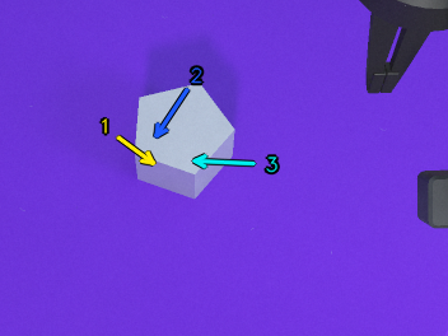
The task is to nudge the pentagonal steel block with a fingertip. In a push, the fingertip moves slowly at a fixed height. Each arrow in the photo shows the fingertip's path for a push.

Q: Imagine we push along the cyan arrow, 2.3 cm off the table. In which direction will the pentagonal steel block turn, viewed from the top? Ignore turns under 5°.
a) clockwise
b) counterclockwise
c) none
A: a
